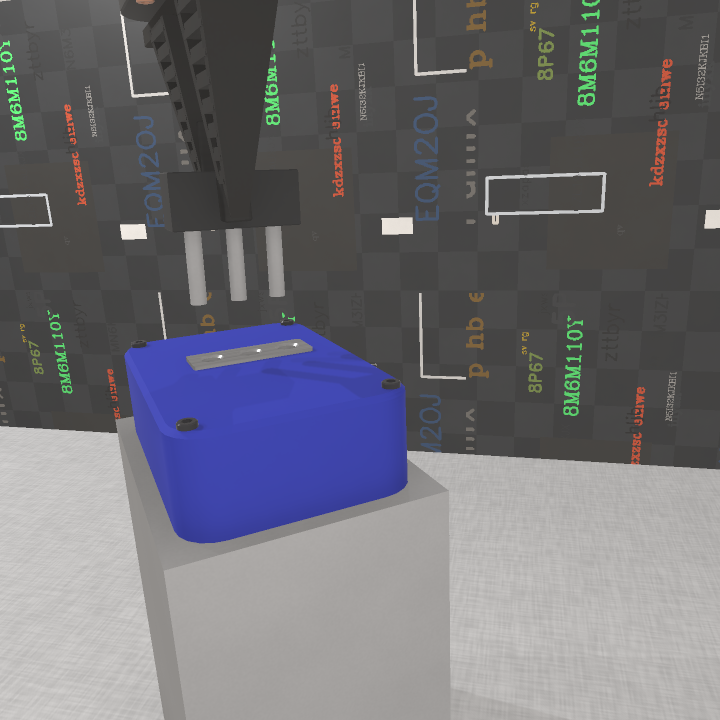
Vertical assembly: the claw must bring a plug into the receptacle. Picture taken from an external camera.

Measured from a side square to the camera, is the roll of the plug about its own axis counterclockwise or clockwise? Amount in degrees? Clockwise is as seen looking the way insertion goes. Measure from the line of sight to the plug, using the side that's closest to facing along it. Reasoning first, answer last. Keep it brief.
Across its leading end, its midline runs from (191, 304) to (284, 295)
Square to the camera, that would run from (190, 302) to (286, 296)
So it's rolled about 14° counterclockwise
Answer: counterclockwise, 14 degrees
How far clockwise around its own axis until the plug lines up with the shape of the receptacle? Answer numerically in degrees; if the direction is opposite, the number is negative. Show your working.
Across its leading end, its midline runs from (191, 304) to (284, 295)
Matched to the receptacle, that would run from (191, 304) to (284, 295)
So it's rolled about 0°
Answer: 0
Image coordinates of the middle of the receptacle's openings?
(249, 351)
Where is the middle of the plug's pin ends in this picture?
(239, 299)
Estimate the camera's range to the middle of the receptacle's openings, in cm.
20.8 cm
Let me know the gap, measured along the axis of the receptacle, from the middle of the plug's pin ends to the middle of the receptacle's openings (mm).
16.4 mm
